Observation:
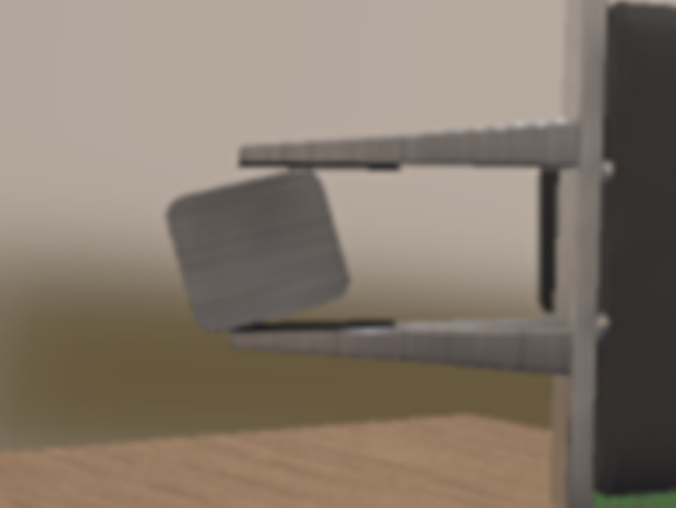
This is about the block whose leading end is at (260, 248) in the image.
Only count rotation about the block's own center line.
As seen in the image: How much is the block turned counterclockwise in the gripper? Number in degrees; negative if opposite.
16.3
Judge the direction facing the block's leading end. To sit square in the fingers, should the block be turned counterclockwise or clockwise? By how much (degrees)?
clockwise, 16.3°
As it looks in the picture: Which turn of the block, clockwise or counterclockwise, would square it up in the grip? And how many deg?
clockwise, 16.3°
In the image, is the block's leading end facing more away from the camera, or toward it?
toward
